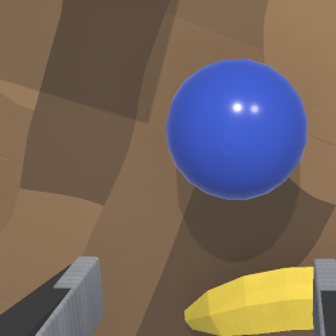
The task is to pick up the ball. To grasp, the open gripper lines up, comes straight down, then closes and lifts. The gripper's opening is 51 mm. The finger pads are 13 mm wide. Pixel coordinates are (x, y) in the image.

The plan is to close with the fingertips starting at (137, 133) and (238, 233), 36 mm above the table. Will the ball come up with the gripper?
No
